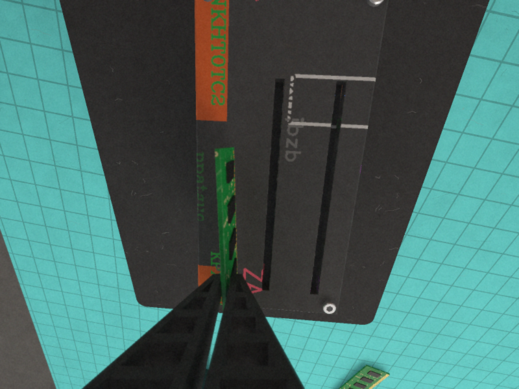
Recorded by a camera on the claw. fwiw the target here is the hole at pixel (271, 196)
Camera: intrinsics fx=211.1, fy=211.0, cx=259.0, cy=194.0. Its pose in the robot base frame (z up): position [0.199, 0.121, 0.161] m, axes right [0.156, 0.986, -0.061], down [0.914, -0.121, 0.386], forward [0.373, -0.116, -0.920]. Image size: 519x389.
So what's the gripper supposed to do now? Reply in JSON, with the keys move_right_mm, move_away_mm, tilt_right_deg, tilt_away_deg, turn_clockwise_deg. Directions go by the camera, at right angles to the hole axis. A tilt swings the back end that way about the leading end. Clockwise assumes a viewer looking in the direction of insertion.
{"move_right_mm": 11.2, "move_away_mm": -29.8, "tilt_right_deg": -3, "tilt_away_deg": 0, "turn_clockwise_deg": 3}

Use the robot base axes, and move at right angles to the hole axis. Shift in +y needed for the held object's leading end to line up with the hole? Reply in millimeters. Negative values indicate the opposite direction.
21

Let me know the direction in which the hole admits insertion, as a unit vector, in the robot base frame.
[0.17, -0.03, -0.99]

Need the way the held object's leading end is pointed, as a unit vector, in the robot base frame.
[0.15, -0.08, -0.98]
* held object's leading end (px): [235, 251]
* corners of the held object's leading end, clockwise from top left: [230, 153], [234, 153], [239, 331], [236, 331]
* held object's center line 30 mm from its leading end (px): [225, 294]
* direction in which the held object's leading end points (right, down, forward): [0.00, -0.23, 0.97]
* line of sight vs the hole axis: 14°
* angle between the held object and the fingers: 0°

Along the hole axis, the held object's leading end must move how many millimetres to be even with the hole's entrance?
Hard to tell when looking along the axis: probably 0 to 7 mm. A side view would help.
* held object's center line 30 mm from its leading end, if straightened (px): [221, 294]
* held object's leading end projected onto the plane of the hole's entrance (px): [236, 248]
